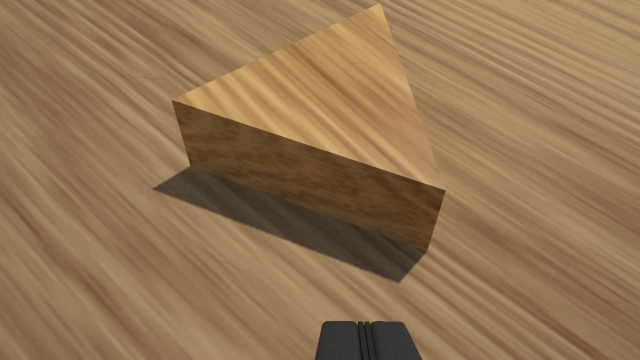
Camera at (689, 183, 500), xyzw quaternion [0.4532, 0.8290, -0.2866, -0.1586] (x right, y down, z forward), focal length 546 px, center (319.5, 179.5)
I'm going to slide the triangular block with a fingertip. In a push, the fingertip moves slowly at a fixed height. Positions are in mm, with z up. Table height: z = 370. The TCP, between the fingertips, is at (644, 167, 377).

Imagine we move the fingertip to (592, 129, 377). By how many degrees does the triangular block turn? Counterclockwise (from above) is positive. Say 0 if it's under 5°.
23
